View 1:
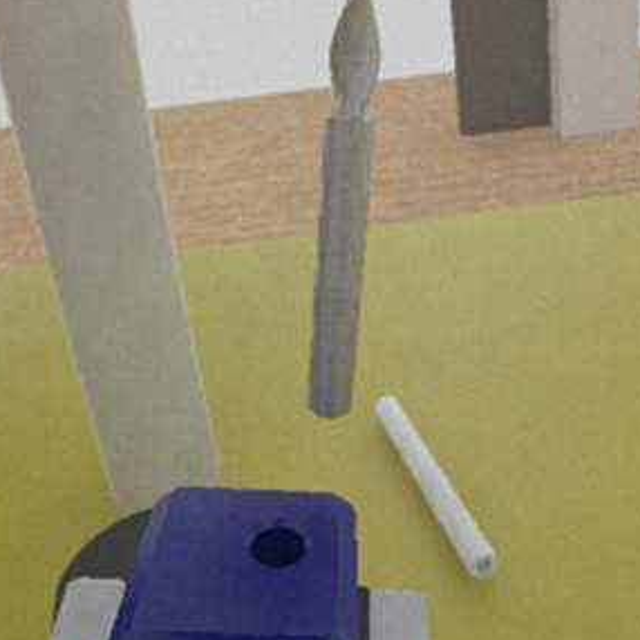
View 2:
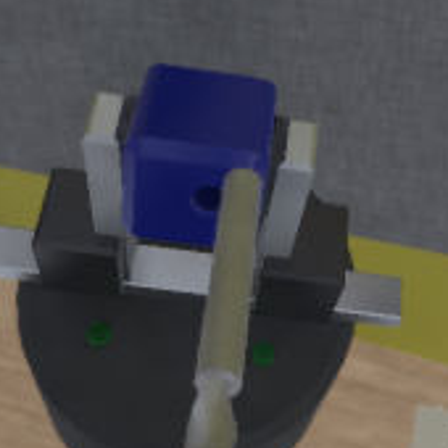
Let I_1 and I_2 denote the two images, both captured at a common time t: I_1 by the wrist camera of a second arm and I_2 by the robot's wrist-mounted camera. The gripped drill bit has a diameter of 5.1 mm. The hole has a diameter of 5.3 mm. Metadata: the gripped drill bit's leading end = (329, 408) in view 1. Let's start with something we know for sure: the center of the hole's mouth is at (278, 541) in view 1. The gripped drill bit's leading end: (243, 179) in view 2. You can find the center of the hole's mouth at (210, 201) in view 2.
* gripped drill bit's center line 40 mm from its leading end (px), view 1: (356, 37)
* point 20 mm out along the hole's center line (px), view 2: (192, 310)
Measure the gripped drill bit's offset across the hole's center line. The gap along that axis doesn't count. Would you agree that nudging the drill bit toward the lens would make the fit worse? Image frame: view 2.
Yes
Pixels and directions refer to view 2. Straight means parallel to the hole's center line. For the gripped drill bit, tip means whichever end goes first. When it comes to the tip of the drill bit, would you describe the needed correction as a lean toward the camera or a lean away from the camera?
Toward
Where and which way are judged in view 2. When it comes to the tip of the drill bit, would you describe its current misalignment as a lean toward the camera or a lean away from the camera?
Away
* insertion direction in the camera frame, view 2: [0.03, -0.64, 0.76]
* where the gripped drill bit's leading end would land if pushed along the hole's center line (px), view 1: (325, 460)
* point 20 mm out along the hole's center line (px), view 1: (286, 361)
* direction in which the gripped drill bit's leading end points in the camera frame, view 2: [0.02, -0.61, 0.79]
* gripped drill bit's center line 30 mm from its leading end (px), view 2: (220, 365)
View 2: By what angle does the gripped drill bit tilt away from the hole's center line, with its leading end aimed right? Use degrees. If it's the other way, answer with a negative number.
0
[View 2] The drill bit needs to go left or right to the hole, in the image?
Left
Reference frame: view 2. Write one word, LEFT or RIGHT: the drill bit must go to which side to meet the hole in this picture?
LEFT
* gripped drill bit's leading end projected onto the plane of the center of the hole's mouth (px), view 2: (248, 145)
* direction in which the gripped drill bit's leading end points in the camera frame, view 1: [-0.08, 0.96, 0.28]
